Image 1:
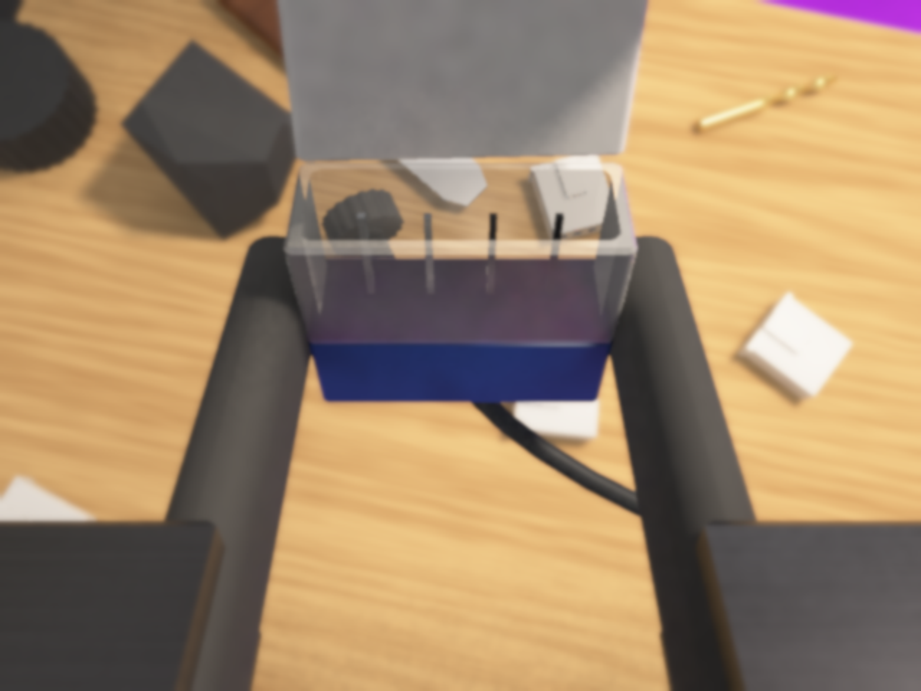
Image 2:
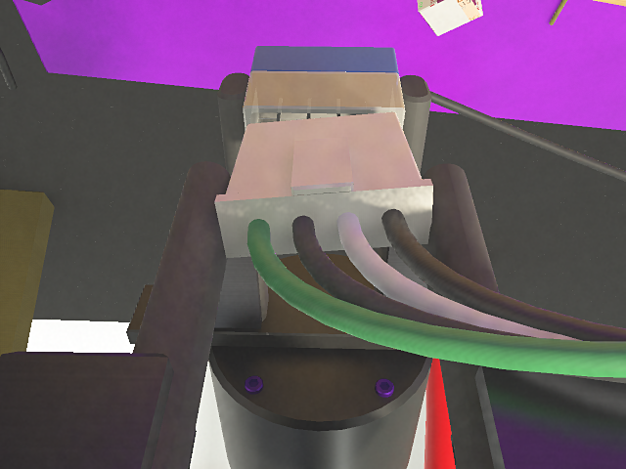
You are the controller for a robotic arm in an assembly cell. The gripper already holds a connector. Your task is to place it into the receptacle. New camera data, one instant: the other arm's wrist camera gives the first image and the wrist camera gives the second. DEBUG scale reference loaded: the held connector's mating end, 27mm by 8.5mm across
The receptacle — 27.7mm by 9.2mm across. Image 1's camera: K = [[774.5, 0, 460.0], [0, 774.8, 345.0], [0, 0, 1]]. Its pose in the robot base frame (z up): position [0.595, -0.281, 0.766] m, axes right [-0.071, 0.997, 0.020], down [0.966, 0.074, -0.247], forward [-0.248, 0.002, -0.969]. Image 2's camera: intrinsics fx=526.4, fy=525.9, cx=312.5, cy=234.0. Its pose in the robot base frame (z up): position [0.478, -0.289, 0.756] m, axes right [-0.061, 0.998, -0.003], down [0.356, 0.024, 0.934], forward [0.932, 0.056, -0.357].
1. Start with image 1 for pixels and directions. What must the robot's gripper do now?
Tilt the connector's tail end 15° toward the viewer, pivoting on its leading end. Twist it 5° clockwise, as seen from its tail end. Move the connector 0.2 cm toward the viewer. Then slide it straight in.
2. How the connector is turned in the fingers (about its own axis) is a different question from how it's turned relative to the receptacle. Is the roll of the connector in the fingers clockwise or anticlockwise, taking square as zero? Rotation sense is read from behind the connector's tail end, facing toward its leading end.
anticlockwise
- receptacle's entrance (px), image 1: (460, 203)
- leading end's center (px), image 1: (459, 138)
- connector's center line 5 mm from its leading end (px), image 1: (460, 80)
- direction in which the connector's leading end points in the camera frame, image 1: [-0.02, 0.78, 0.62]
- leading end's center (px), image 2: (322, 139)
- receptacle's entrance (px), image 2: (323, 133)
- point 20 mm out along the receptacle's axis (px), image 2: (322, 205)
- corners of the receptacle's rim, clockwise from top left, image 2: (249, 112), (398, 114), (392, 154), (253, 152)
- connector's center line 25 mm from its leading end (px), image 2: (324, 205)
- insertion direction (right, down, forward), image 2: [0.02, -0.73, 0.69]
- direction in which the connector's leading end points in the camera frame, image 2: [0.00, -0.53, 0.85]
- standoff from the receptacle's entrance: 0.5 cm
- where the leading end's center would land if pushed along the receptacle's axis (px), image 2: (322, 123)
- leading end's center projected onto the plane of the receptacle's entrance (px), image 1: (459, 184)
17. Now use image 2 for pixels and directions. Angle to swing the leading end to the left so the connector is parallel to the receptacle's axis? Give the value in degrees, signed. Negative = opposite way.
-1
